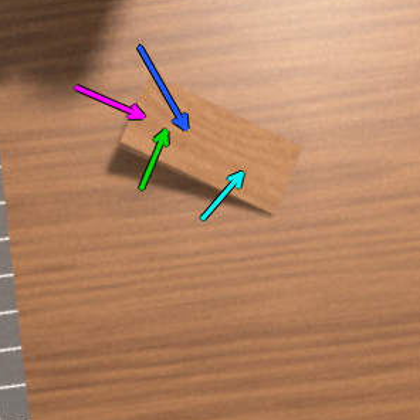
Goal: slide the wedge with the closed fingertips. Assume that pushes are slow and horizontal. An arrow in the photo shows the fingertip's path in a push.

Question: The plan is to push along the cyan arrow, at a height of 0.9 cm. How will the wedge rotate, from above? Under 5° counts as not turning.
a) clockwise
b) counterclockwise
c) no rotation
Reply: b
